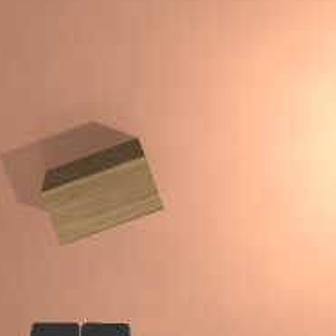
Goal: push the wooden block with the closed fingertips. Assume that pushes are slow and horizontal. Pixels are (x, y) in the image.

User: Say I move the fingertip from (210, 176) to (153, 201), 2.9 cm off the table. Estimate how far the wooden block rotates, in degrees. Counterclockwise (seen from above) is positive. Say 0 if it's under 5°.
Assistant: -15
